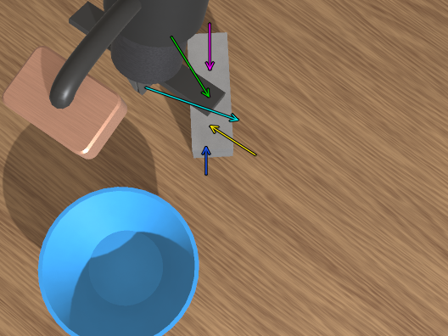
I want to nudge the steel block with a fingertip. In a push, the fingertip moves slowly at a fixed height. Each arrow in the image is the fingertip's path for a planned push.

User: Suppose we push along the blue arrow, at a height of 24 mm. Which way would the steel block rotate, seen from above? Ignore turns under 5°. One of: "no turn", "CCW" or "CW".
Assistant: no turn
